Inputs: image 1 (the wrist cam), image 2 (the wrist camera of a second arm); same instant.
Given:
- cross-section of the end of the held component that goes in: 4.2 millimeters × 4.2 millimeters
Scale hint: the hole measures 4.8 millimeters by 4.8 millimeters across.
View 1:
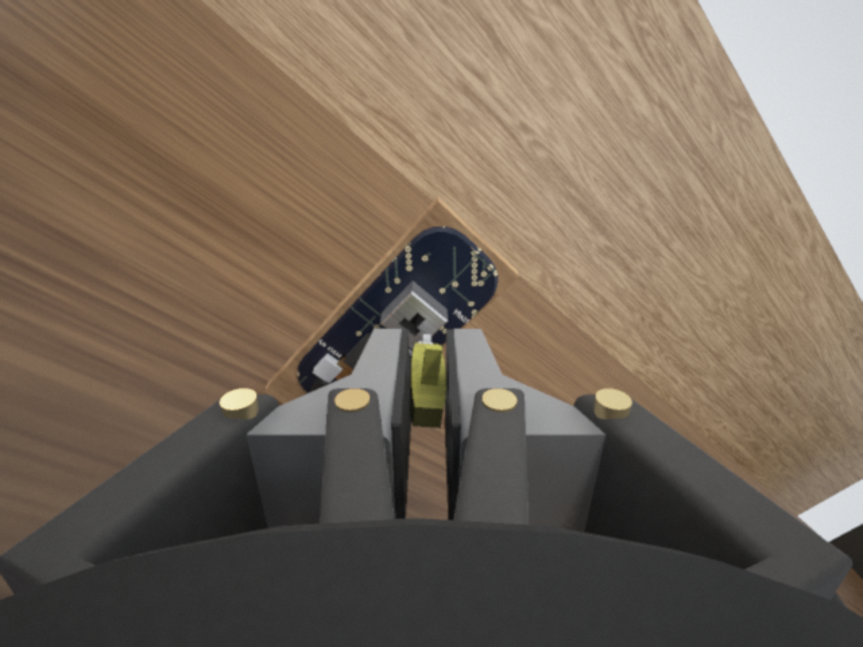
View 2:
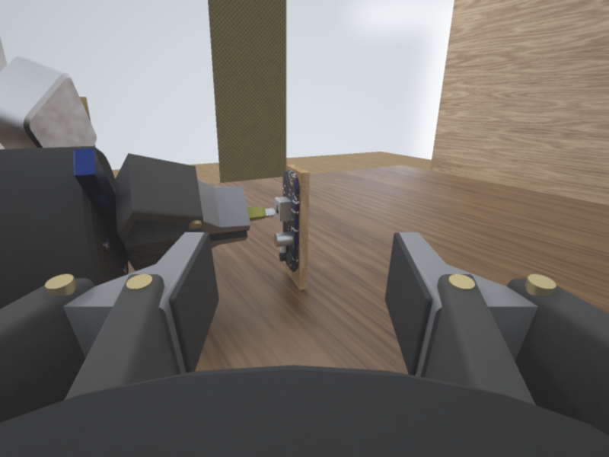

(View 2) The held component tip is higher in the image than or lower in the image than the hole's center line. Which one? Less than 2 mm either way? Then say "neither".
neither
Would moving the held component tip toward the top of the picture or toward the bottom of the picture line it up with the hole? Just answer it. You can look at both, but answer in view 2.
Up
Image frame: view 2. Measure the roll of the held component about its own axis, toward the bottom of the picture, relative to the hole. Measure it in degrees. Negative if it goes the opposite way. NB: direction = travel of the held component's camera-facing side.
-36
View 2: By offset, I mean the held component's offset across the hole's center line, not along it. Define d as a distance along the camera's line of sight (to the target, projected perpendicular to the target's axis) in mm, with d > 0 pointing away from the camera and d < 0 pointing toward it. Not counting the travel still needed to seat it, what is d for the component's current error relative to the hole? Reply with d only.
-3.6
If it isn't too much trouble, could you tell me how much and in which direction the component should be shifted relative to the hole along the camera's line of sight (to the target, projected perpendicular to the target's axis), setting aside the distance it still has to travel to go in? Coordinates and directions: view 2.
3.6 mm away from the camera
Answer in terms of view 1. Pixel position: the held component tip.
(425, 339)
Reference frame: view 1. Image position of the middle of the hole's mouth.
(414, 323)
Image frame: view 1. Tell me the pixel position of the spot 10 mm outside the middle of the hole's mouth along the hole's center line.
(413, 345)
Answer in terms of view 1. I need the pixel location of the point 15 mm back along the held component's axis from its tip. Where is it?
(426, 377)
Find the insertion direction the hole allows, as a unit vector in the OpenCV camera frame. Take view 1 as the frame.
[-0.01, -0.46, 0.89]
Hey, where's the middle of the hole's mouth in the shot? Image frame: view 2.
(277, 209)
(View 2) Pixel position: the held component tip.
(274, 212)
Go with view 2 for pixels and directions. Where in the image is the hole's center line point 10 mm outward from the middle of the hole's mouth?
(259, 210)
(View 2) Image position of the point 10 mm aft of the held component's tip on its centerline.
(256, 213)
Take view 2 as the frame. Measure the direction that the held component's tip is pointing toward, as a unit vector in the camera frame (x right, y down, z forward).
[0.93, -0.11, 0.35]
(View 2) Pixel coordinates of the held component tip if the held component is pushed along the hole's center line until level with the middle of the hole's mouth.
(279, 211)
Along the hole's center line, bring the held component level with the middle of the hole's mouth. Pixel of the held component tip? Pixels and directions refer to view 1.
(425, 334)
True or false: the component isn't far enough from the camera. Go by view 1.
False
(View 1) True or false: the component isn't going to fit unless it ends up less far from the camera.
True
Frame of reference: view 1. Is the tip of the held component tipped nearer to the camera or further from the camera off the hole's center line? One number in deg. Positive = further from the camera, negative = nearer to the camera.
-1
